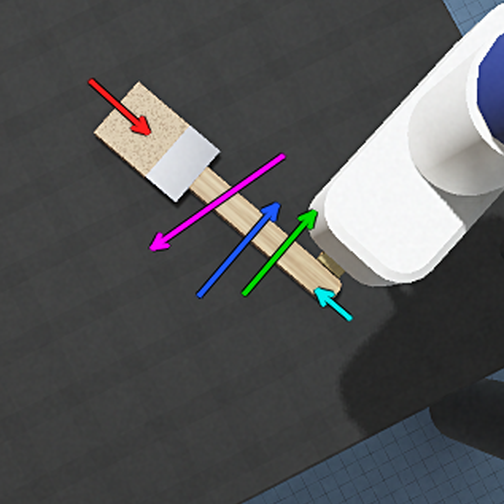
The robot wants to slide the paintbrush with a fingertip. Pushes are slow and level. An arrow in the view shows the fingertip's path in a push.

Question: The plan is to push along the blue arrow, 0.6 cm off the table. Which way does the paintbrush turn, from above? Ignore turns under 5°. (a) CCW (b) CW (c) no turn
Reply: a
